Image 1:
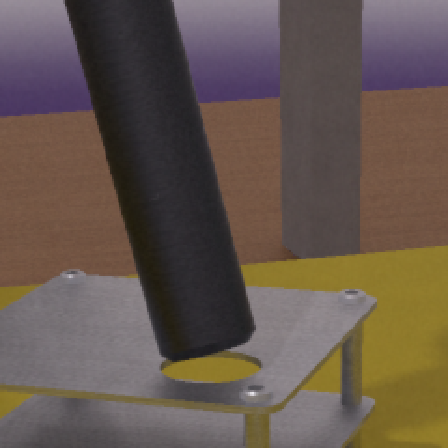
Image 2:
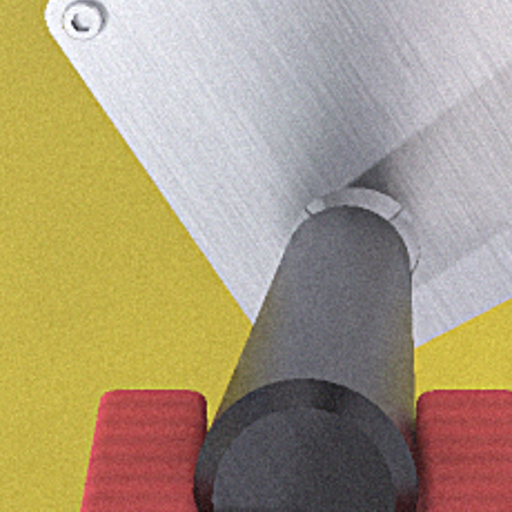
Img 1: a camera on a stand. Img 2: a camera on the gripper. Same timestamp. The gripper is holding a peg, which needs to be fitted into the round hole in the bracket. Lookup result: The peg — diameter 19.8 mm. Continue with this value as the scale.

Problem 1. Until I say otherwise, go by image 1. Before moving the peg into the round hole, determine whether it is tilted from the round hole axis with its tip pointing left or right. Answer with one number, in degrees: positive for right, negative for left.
+13

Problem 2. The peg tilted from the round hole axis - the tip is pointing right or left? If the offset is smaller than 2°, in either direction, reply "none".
Right

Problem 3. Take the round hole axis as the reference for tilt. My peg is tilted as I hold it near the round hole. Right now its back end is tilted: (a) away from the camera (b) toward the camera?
a

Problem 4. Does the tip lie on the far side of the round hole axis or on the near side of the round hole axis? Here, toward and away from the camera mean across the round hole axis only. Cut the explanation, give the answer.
Near side

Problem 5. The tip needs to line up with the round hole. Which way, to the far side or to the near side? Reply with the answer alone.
Far side
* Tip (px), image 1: (210, 351)
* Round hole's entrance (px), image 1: (210, 366)
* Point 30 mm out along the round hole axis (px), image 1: (206, 215)
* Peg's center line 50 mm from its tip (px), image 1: (143, 95)
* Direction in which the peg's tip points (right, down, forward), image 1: [0.25, 0.94, 0.22]
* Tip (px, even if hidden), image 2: (347, 267)
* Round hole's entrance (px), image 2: (354, 247)
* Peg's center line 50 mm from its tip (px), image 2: (332, 346)
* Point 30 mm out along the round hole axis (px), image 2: (356, 353)
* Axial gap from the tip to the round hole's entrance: 0.37 cm
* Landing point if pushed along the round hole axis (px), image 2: (347, 255)
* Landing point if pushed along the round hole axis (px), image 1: (210, 369)

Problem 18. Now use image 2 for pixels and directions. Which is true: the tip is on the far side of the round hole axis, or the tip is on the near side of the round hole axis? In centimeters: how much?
Far side, 0.14 cm

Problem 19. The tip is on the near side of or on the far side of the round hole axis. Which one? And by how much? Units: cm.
Far side, 0.14 cm
